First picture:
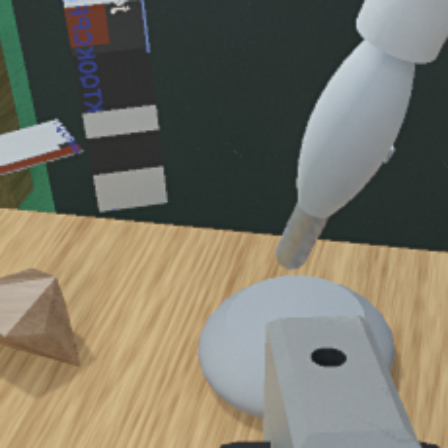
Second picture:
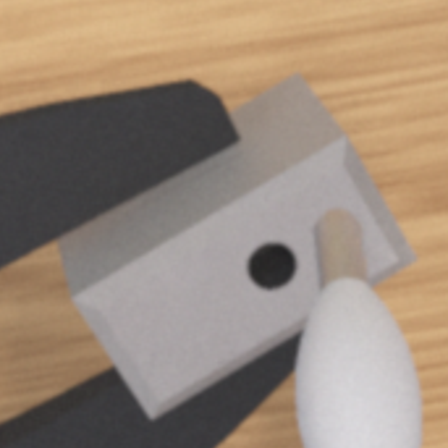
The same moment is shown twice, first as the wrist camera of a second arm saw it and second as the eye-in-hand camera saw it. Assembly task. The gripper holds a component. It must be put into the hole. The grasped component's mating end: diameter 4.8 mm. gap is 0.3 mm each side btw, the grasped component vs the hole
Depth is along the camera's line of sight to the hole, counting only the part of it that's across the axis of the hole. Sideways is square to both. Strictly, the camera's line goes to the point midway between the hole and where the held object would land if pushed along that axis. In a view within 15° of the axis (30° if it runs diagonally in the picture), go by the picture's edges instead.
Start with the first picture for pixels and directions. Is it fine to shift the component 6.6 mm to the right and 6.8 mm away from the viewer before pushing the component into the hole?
No. That move goes the wrong way. Tilt the component's rear end 18.8 degrees to the left and 13.6 degrees away from the viewer, pivoting on its tip. Move the component 6.6 mm to the right and 6.8 mm toward the viewer. Then guide it straight in.
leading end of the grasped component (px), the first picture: (288, 261)
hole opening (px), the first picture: (328, 357)
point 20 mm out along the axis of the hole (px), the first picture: (336, 232)
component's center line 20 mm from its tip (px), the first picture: (340, 154)
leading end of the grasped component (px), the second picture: (336, 222)
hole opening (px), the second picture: (272, 266)
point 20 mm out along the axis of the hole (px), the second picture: (309, 336)
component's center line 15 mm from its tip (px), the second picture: (349, 328)
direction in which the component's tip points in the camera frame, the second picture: [-0.11, -0.64, 0.76]
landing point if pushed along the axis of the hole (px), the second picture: (313, 186)
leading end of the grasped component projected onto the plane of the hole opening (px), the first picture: (285, 330)
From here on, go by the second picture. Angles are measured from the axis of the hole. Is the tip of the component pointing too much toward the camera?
Yes
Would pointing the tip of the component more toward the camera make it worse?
Yes
